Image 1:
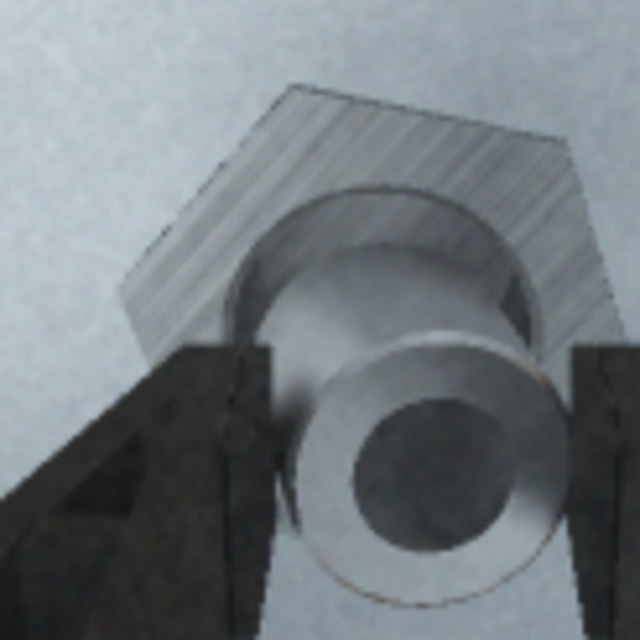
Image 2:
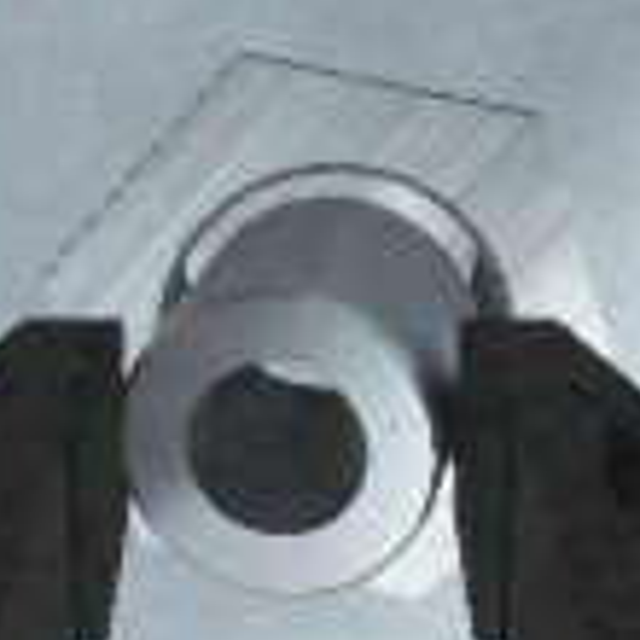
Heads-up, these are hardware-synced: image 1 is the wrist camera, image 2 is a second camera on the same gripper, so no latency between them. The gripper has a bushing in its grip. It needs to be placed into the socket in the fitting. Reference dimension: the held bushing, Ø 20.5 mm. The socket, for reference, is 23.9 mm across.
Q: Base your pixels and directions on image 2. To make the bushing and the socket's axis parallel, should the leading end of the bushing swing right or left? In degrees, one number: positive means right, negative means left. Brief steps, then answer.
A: Leading end at (335, 338)
20 mm back along its center line: (280, 443)
If it were straight, that would be at (341, 435)
The difference has a component of 62.0 px left
At about 16.24 px/mm, that's 62.0 / 16.24 = 3.8 mm
Its rear end leans asin(3.8 / 20) = 11° that way, so its leading end points right
=> -11

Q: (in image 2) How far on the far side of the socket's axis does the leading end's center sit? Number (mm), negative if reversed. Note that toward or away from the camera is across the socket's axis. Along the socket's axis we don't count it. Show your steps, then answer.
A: Image 2: leading end at (335, 338), socket at (334, 339)
Image 1: leading end at (381, 369), socket at (381, 342)
Let g be the gap along the axis, d the offset away from image 2's camera, and s the offset to the right in image 2
s ≈ 0.0 mm
In image 2 it looks -0.1 mm out along the axis: 0.3 g + 0.95 d = -0.1
In image 1 it looks 2.1 mm out along the axis: 0.37 g - 0.92 d + 0.11 s = 2.1
Solving: g = 3.0 mm, d = -1.1 mm
=> -1.1

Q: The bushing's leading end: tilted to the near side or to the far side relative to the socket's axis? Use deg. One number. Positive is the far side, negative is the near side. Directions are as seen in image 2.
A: -1
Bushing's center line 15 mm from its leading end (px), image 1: (417, 442)
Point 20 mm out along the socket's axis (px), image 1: (376, 447)
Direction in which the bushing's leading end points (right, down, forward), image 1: [-0.19, -0.39, 0.90]
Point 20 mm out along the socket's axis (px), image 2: (340, 435)
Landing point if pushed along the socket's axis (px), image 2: (334, 325)
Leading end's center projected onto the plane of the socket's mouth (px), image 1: (382, 355)

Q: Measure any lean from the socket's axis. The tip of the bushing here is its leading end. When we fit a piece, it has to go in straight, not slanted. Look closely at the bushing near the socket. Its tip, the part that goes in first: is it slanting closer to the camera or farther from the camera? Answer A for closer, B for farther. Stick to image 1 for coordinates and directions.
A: B

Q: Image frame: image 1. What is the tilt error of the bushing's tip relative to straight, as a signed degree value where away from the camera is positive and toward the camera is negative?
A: +2°
